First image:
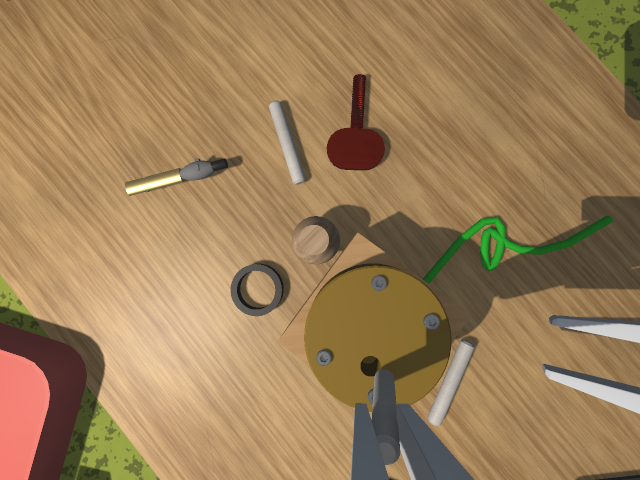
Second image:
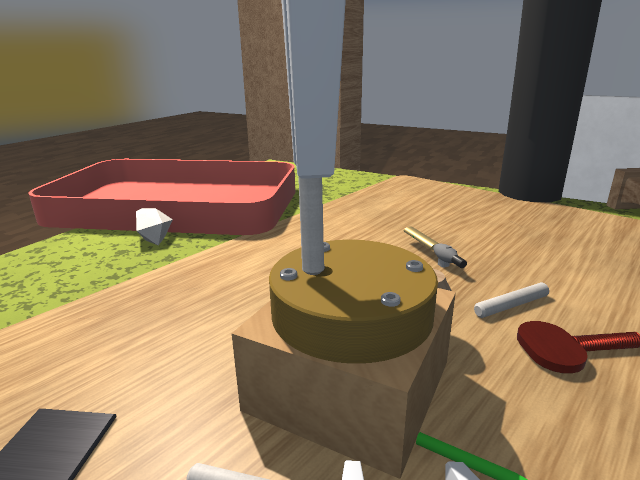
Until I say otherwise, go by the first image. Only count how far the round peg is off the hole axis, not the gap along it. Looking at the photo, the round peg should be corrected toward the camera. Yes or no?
Yes

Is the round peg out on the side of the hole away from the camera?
Yes

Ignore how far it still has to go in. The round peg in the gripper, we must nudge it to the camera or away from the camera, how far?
To the camera, 5.2 mm.

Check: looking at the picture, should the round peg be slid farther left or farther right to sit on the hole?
Farther left

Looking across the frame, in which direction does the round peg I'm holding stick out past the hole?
To the right.

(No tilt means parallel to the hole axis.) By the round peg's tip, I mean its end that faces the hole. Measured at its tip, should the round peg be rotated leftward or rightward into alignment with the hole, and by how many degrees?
Leftward, 7°

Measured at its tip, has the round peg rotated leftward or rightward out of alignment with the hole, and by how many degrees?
Rightward, 7°

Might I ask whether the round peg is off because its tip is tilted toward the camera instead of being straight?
No

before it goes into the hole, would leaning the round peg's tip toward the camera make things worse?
no

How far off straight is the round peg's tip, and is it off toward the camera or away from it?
2°, away from the camera
